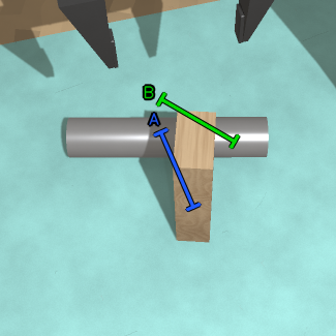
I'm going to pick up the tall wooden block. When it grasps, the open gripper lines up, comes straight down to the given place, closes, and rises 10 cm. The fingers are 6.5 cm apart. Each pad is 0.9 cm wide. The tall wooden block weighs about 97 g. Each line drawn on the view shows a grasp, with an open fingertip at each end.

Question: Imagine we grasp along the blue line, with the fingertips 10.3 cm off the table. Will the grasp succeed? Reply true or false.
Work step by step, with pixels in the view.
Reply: Open fingertips: (160, 132) and (193, 207)
Way in: clear.
The fingers overlap it by 2.5 cm from their tips.
They meet a corner or a slope.
That's too steep for friction to hold.
Answer: false
